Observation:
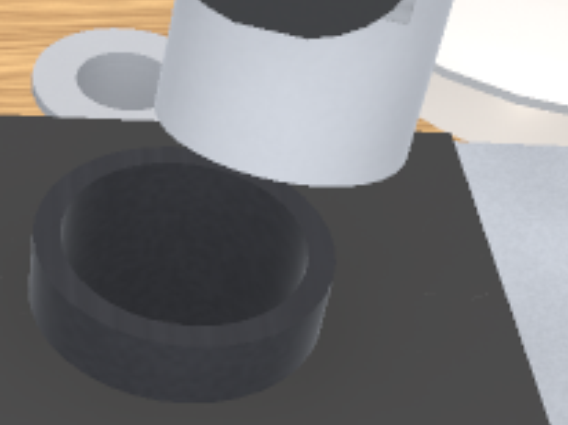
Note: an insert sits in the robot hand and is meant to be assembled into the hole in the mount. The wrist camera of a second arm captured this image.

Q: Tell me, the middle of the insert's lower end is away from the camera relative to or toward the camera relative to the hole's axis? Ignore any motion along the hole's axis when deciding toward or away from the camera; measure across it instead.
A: toward

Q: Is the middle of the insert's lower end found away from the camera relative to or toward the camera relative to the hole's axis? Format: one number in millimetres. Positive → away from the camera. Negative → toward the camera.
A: -1.2

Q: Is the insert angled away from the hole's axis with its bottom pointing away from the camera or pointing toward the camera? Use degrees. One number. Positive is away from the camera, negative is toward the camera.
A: -12

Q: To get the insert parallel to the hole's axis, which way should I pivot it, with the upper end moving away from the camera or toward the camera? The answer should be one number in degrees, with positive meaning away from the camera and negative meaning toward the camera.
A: -12

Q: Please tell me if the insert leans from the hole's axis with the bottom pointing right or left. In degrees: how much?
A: left, 2°

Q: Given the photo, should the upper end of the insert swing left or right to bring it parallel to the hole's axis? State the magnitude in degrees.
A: left, 2°

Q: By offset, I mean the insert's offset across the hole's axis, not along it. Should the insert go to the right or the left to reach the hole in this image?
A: The left
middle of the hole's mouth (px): (184, 239)
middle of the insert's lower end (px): (280, 126)
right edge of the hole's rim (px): (307, 261)
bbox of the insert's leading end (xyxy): [154, 73, 405, 186]
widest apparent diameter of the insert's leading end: 257 px
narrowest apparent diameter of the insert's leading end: 100 px
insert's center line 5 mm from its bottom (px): (292, 76)
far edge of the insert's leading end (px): (285, 79)
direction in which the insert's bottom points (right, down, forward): [-0.14, 0.84, 0.53]
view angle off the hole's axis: 50°
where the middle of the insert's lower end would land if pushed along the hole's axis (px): (252, 259)
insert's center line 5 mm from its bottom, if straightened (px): (289, 82)
